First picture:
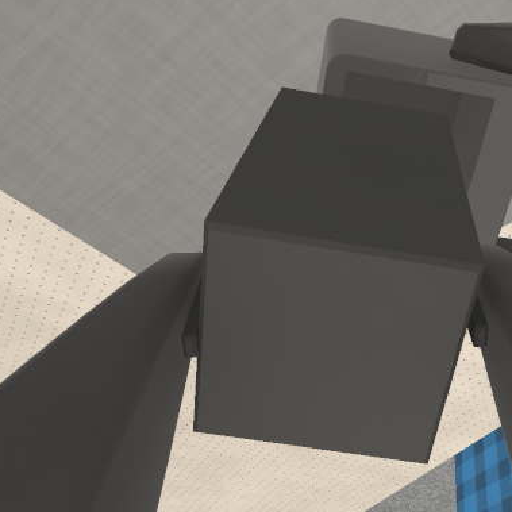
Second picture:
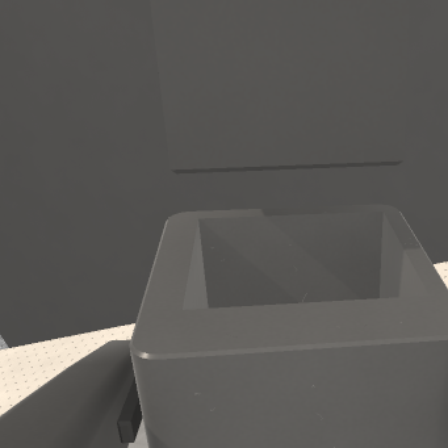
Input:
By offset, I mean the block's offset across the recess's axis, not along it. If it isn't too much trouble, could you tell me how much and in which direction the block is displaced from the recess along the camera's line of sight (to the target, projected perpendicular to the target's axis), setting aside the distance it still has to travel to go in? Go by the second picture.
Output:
15 mm away from the camera
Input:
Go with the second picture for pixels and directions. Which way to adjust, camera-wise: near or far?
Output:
Near.
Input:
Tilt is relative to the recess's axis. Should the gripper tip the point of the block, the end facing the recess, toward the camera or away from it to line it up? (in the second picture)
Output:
Away from it
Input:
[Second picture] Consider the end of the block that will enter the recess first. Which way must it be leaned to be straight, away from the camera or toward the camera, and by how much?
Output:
Away from the camera, 5°
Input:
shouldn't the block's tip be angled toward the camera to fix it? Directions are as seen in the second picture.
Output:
no
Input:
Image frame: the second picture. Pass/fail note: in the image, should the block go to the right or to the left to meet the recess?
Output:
To the right
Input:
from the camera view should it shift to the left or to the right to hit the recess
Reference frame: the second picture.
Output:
to the right
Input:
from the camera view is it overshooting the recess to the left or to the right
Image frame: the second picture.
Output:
to the left
